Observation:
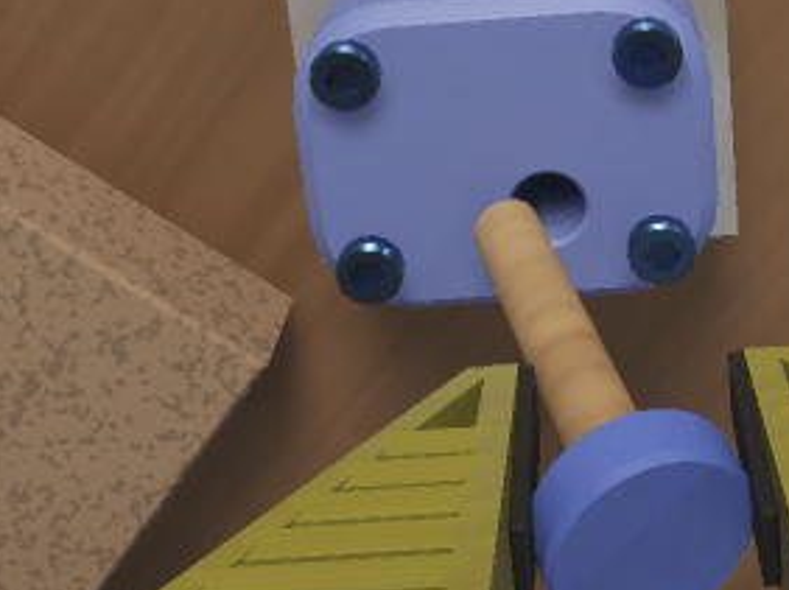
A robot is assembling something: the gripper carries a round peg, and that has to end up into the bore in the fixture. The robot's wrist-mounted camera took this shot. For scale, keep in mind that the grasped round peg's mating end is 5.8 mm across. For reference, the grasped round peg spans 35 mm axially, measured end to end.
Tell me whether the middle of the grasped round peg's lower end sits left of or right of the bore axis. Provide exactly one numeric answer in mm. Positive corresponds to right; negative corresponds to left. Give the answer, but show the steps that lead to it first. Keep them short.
Tip at (505, 228), bore at (548, 209)
Gap along the axis ≈ 1.1 mm
Pushed straight in, it lands at (506, 222)
Its miss has a component of 40.7 px left
Scale that way ≈ 11.36 px/mm
Offset = 40.7 / 11.36 = 3.6 mm
=> -3.6
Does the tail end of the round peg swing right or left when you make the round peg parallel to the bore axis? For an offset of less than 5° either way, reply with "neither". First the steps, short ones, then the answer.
Tip at (505, 228)
30 mm back along its center line: (628, 491)
If it were straight, that would be at (482, 461)
The difference has a component of 149.2 px right
At about 15.31 px/mm, that's 149.2 / 15.31 = 9.7 mm
Its tail end leans asin(9.7 / 30) = 19° that way, so its tip points left
=> Left
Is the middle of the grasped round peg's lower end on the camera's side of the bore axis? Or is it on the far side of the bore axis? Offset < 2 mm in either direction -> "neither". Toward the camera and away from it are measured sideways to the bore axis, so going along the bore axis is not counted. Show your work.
Tip at (505, 228), bore at (548, 209)
Gap along the axis ≈ 1.1 mm
Pushed straight in, it lands at (506, 222)
Its miss has a component of 15.5 px away from the camera
Scale that way ≈ 10.36 px/mm
Offset = 15.5 / 10.36 = 1.5 mm
=> neither
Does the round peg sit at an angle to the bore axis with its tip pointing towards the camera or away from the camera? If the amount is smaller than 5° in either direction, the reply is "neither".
Towards
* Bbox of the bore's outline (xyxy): [510, 175, 585, 243]
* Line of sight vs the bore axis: 28°
